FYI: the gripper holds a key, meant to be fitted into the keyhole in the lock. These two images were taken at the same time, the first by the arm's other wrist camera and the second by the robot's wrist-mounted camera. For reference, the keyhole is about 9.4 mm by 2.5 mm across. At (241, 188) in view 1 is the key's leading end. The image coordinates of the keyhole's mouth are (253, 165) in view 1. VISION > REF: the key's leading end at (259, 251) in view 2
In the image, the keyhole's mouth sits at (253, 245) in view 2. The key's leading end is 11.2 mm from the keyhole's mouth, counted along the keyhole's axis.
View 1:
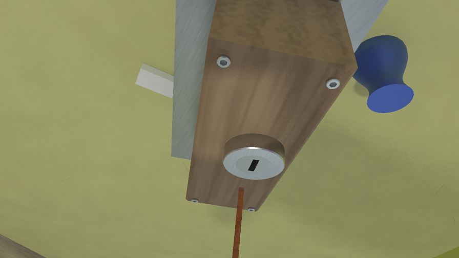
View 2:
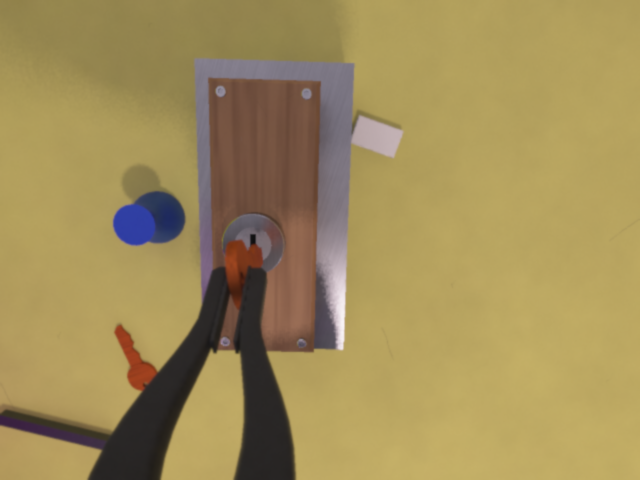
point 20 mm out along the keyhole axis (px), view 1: (251, 212)
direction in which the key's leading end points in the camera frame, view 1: [0.11, -0.81, 0.57]
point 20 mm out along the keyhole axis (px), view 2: (243, 256)
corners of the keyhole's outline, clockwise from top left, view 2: (249, 233), (256, 233), (256, 256), (249, 256)
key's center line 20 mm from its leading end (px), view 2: (251, 261)
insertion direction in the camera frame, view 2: [-0.01, -0.18, 0.98]
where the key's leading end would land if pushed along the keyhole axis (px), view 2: (263, 245)
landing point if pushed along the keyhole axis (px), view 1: (243, 163)
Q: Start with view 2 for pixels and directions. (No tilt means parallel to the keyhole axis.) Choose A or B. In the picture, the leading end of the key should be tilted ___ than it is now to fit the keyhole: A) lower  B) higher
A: B
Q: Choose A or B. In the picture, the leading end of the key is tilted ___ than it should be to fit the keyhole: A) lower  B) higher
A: A
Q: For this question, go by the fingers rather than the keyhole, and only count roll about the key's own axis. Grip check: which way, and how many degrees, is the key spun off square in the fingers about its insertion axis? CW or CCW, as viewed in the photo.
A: CCW 11°
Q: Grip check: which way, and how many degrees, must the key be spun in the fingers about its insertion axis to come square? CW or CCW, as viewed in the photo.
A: CW 11°
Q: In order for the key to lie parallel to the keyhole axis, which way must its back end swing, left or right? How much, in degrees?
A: left, 1°
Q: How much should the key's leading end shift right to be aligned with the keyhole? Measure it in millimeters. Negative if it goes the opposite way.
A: -4
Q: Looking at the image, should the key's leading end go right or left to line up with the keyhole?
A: left
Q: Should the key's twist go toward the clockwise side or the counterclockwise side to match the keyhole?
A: clockwise
